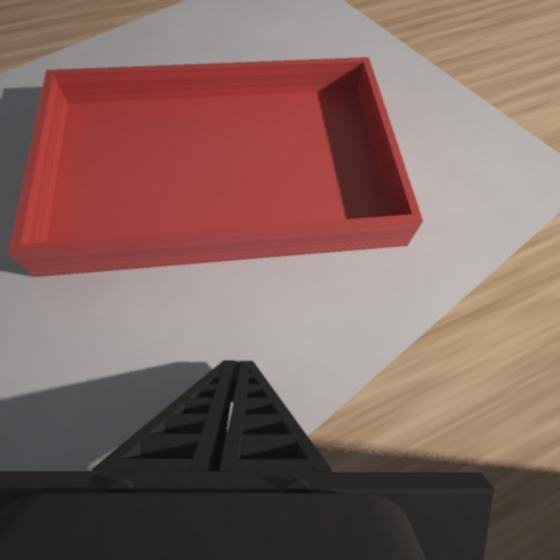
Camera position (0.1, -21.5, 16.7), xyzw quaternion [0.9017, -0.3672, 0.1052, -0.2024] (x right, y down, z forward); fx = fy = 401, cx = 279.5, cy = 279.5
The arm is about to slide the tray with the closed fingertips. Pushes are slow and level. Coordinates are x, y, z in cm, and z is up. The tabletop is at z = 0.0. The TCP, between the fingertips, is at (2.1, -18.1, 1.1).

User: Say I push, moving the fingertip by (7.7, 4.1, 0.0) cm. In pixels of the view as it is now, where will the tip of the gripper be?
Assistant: (300, 199)

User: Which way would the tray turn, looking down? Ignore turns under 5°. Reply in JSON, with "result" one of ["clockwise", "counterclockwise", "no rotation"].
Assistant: {"result": "counterclockwise"}
